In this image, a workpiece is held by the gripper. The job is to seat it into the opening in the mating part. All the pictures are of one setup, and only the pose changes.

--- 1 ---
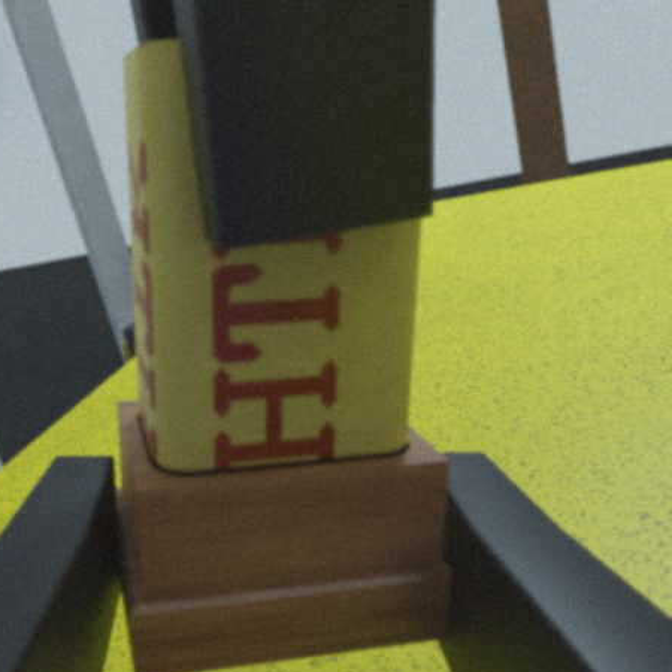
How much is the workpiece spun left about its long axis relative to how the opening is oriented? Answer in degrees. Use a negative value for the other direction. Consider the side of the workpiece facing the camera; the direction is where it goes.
0
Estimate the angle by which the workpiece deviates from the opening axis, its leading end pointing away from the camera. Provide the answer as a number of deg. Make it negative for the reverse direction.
0
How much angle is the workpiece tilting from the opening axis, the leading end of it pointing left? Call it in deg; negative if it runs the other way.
0
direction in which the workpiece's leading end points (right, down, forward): [0.02, 0.95, 0.31]

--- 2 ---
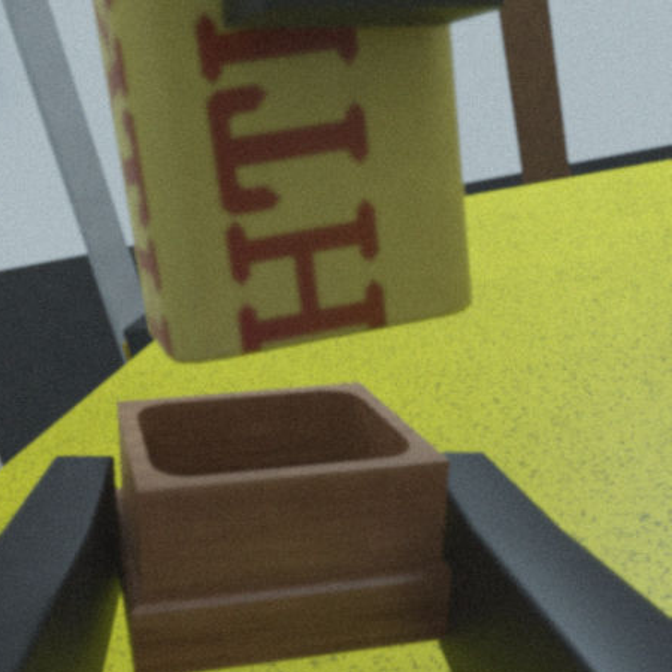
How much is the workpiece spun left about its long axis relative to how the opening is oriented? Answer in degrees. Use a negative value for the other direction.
0
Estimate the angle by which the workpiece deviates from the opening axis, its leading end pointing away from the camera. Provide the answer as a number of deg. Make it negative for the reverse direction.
-4
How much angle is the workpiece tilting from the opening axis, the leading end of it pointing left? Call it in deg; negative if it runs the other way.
-8
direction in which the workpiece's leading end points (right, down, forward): [0.16, 0.96, 0.22]

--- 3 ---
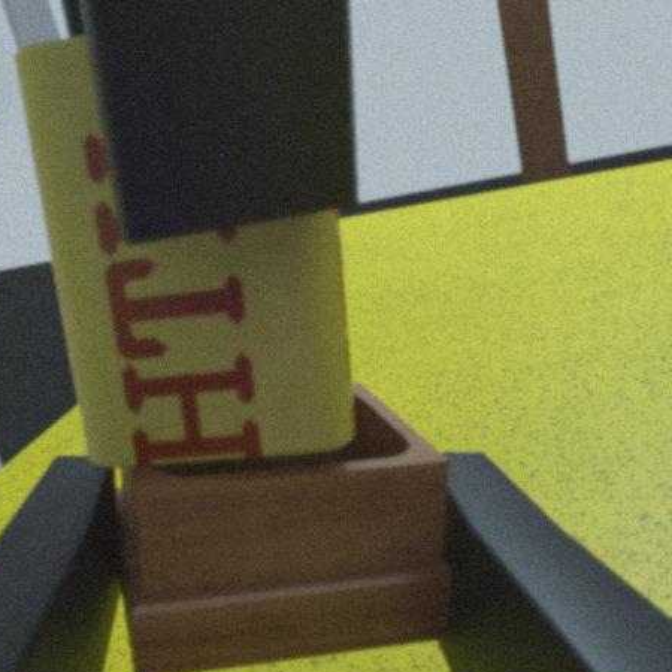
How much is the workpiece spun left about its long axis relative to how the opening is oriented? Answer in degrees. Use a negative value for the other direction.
16
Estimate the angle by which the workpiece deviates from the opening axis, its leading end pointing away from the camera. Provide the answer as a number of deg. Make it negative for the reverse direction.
0
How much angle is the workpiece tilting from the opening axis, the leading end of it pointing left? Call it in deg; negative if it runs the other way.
-6
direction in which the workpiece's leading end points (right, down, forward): [0.13, 0.95, 0.29]

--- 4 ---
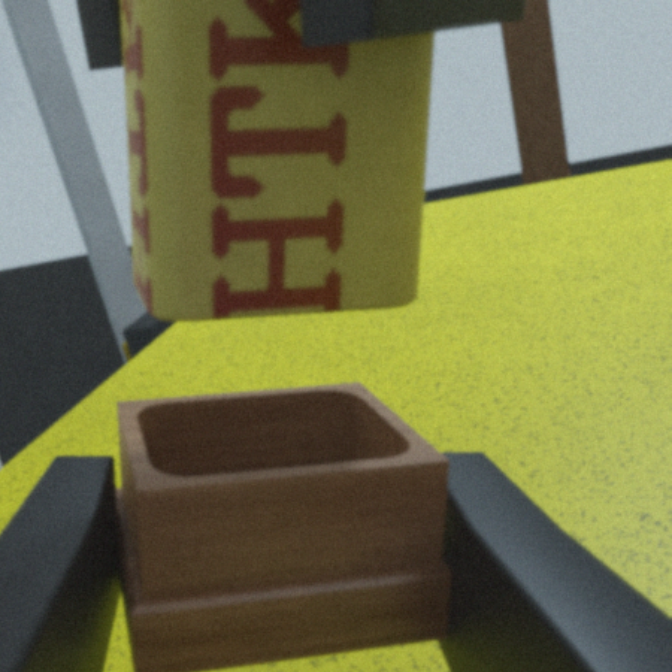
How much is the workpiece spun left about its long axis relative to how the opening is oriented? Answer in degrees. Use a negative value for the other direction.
0
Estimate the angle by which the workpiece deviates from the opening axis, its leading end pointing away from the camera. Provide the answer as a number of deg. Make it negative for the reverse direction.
0
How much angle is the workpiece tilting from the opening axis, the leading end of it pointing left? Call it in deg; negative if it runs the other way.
0
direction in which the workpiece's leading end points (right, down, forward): [0.02, 0.95, 0.31]

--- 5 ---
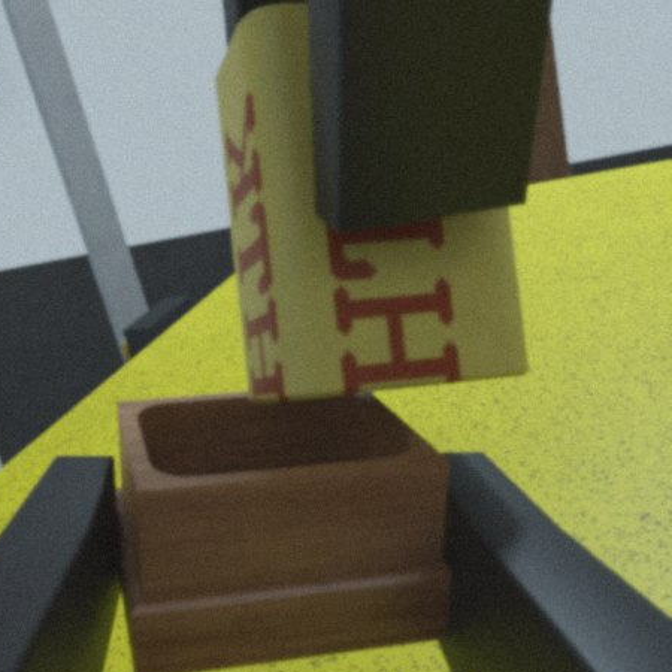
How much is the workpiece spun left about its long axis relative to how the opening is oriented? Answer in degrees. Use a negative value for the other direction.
0
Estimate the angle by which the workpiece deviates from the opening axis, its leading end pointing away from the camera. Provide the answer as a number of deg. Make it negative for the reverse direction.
-20
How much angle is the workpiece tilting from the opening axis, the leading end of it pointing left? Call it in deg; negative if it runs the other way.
-8
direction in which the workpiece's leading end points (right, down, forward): [0.10, 0.99, -0.05]

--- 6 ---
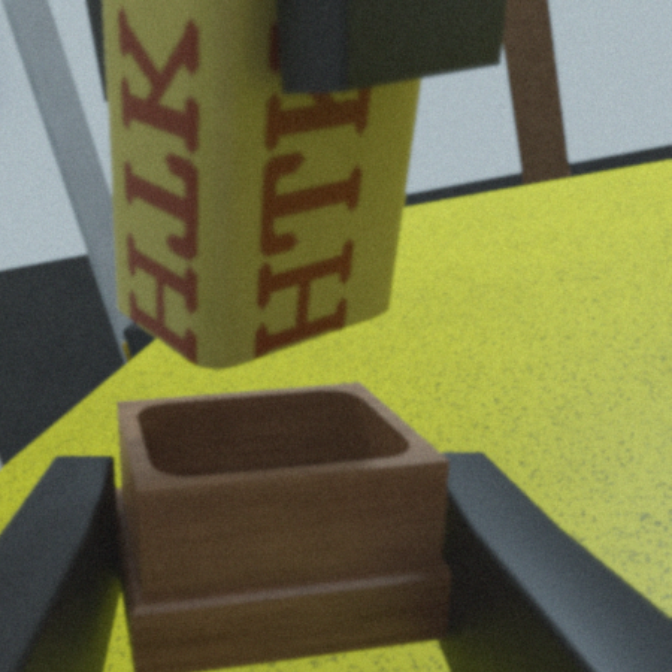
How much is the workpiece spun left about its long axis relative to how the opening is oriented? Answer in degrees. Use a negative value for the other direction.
-24
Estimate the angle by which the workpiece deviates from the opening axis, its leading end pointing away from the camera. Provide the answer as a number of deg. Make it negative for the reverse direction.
12
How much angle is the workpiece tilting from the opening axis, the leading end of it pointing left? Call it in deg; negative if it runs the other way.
2
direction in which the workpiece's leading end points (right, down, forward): [0.00, 0.87, 0.50]

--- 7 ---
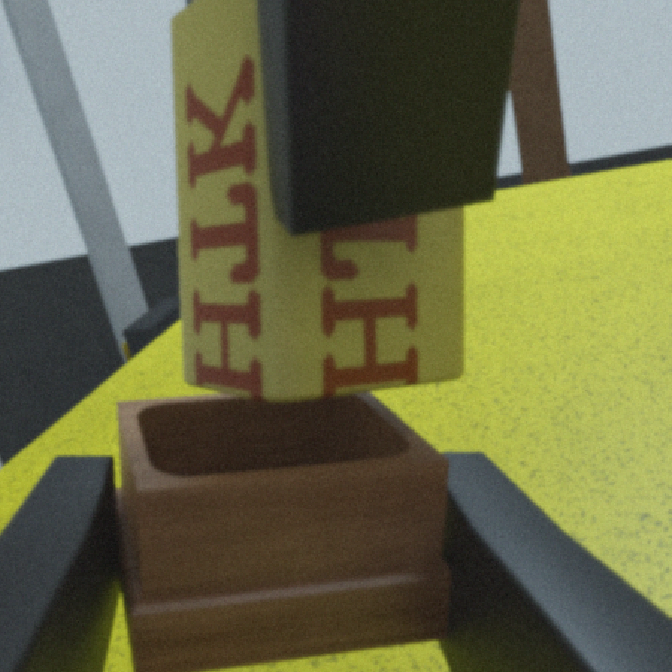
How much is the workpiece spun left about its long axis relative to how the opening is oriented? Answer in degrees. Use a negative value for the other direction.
-20
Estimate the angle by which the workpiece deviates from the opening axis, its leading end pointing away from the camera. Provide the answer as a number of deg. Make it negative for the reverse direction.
-12
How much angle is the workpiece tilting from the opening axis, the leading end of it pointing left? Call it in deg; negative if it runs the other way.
-2
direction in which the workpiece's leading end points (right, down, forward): [0.04, 0.99, 0.11]

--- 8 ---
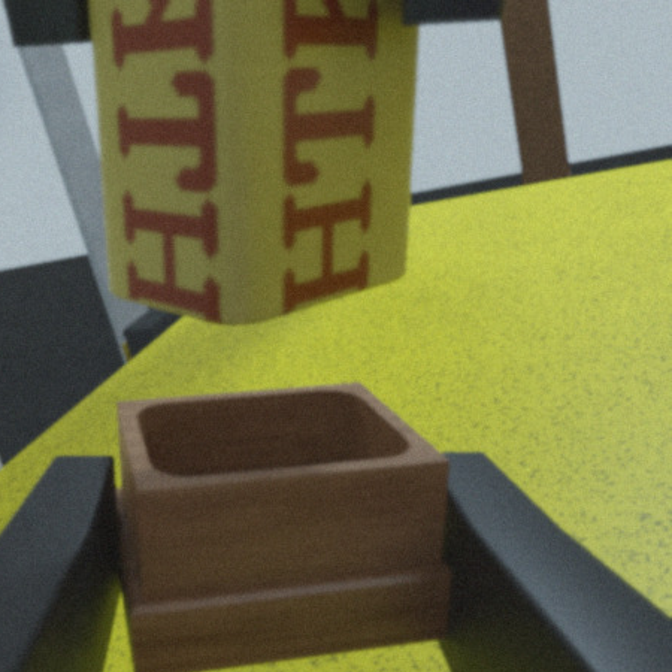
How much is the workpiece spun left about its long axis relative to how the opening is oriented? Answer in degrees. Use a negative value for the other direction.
-32
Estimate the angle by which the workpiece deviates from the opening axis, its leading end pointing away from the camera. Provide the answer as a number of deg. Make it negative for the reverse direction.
1
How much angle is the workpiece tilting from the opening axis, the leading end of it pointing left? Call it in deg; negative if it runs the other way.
-1
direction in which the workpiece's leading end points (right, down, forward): [0.04, 0.94, 0.33]
